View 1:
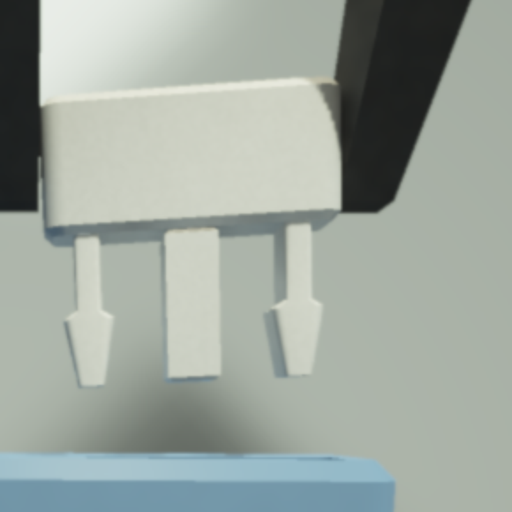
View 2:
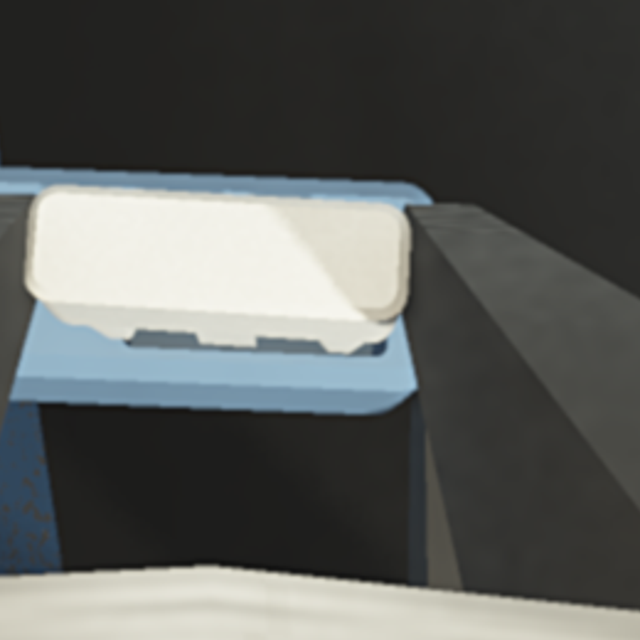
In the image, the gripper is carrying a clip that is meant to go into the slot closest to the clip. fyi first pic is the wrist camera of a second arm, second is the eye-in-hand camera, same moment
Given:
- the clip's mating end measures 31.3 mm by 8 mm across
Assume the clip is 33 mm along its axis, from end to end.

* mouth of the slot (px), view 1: (211, 457)
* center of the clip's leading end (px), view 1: (191, 381)
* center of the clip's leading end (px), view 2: (230, 310)
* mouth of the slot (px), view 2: (255, 316)
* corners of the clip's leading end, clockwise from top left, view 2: (111, 269), (356, 283), (352, 353), (105, 337)
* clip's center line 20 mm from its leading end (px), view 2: (222, 277)
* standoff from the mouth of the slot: 10 mm
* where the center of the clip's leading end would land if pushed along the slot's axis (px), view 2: (229, 323)
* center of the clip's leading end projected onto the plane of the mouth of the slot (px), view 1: (188, 457)
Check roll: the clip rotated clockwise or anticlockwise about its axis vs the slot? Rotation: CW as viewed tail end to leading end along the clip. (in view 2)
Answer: clockwise
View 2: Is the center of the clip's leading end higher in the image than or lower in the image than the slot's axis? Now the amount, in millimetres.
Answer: 1 mm lower
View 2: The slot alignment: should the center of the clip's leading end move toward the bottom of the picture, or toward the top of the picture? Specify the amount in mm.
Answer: 1 mm up
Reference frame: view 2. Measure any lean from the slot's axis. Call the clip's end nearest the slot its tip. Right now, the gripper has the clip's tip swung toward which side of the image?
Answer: Right
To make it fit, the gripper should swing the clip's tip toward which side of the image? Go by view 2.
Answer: Left
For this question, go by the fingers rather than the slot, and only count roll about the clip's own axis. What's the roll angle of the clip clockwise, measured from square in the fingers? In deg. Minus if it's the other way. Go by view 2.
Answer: 2
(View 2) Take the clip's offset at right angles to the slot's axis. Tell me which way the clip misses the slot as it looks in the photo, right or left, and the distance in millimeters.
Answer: Left, 3 millimeters
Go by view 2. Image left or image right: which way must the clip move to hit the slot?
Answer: Image right
